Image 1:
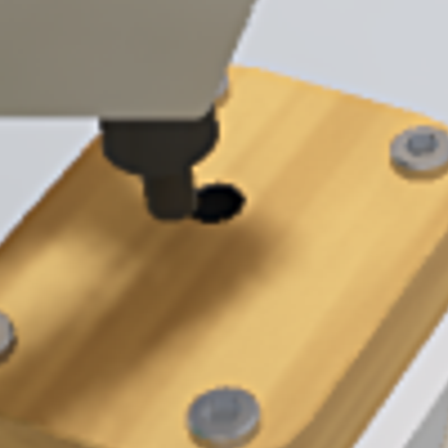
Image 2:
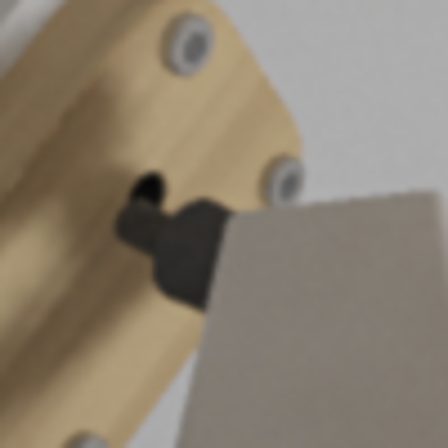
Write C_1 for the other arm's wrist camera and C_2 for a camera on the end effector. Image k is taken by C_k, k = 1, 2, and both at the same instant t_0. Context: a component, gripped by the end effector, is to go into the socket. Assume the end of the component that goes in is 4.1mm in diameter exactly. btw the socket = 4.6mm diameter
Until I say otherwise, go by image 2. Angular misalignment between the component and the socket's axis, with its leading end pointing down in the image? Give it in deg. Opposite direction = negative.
0
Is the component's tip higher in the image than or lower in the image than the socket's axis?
Lower
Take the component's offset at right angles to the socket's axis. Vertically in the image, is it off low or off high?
Low
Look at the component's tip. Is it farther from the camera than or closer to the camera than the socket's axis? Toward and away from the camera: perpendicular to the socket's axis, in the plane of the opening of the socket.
Closer
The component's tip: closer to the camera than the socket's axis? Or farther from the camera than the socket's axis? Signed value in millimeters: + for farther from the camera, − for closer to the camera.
-2.7
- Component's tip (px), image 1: (172, 206)
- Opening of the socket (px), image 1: (215, 202)
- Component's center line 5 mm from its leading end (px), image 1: (164, 160)
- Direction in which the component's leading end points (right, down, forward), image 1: [-0.01, 0.76, 0.65]
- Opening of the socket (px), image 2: (147, 196)
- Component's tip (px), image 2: (130, 221)
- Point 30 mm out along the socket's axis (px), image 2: (415, 317)
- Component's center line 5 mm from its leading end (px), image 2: (171, 240)
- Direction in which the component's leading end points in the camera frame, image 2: [-0.77, -0.32, 0.55]
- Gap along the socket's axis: 1.8 mm
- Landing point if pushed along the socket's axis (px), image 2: (116, 214)
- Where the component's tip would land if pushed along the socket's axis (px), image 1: (175, 222)
